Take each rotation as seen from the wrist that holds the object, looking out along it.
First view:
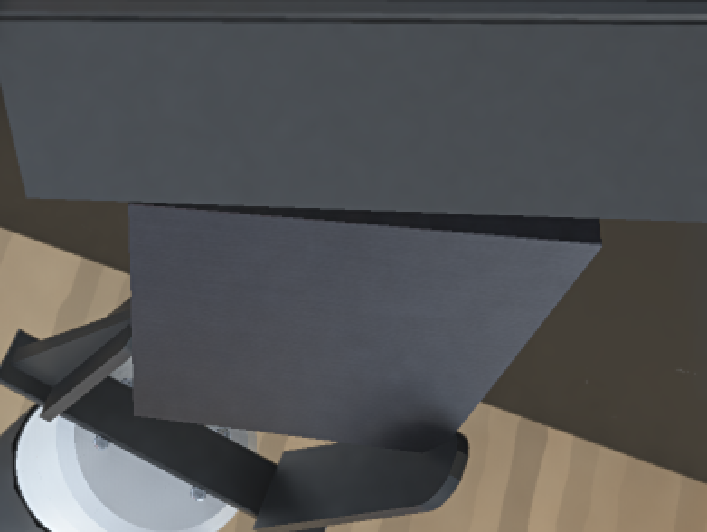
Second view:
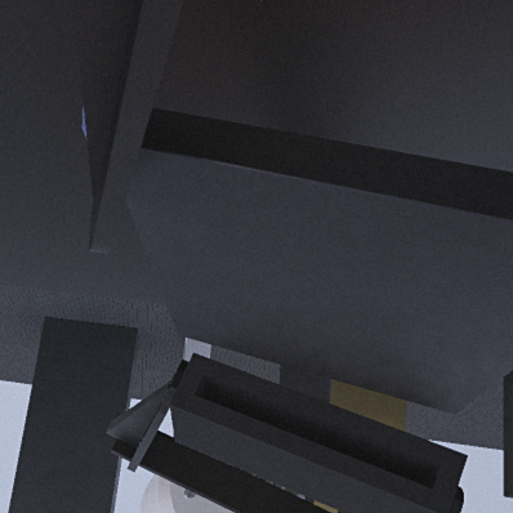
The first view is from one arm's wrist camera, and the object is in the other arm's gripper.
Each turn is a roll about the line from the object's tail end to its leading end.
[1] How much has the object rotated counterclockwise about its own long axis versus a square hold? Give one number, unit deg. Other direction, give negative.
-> -15
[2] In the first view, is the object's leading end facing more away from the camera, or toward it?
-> Toward
